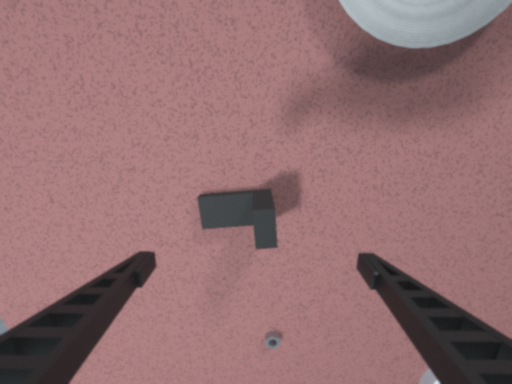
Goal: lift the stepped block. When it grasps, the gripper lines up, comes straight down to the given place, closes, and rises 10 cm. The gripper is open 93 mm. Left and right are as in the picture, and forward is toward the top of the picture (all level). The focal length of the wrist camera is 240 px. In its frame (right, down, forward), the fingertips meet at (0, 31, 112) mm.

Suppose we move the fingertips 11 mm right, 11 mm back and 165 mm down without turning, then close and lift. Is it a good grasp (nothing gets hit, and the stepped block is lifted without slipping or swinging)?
No
